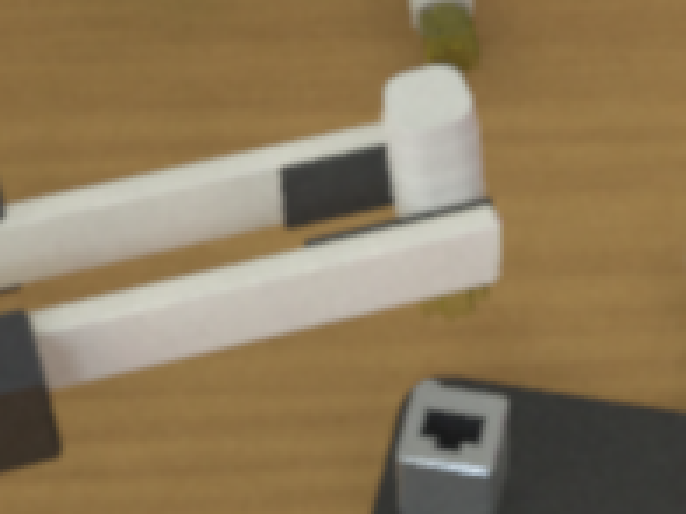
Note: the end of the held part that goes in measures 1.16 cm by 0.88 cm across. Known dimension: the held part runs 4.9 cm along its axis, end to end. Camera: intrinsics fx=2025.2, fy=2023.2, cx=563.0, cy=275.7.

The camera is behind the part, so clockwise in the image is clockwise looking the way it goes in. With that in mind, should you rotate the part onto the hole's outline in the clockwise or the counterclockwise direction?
Rotate it in the clockwise direction.
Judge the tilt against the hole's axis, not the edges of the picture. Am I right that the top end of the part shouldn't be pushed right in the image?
No
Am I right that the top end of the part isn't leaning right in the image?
Yes
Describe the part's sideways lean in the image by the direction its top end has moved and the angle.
Left, 3°
